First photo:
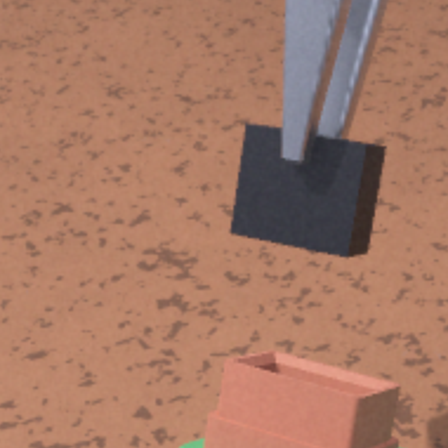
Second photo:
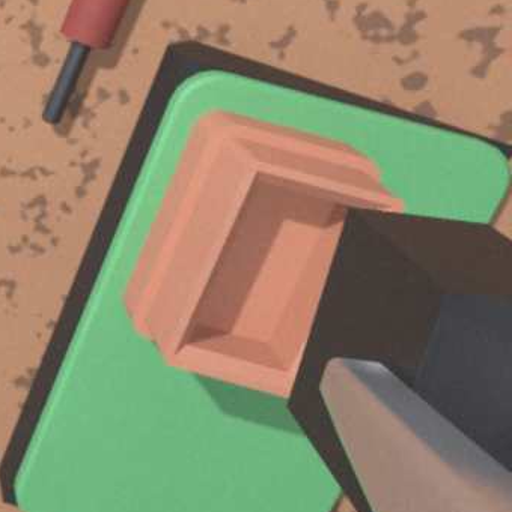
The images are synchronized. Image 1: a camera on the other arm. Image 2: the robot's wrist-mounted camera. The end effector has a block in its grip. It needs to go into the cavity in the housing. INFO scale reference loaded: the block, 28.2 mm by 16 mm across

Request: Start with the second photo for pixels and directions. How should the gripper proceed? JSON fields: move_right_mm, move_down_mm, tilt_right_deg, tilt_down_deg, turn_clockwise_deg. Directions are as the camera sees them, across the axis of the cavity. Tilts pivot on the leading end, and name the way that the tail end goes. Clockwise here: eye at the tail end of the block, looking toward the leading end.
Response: {"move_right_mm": -1.6, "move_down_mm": 8.5, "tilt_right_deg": 0, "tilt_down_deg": 0, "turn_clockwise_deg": 9}
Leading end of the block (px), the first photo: (299, 244)
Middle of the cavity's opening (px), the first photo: (313, 372)
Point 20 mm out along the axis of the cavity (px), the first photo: (327, 287)
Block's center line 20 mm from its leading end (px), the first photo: (313, 155)
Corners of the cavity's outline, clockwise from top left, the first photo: (242, 361), (277, 354), (384, 383), (353, 392)
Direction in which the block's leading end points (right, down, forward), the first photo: [-0.16, 0.95, 0.25]
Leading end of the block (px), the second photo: (382, 318)
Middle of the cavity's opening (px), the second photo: (279, 285)
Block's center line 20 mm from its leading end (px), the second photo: (462, 400)
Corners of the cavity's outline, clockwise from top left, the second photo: (264, 186), (375, 215), (293, 379), (189, 350)
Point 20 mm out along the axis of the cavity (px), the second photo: (329, 346)
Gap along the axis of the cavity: 28 mm
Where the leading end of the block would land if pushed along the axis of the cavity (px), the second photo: (300, 234)
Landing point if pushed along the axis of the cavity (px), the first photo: (280, 363)
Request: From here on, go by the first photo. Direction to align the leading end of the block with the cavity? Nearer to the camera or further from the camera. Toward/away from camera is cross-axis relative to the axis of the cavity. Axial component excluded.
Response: Nearer
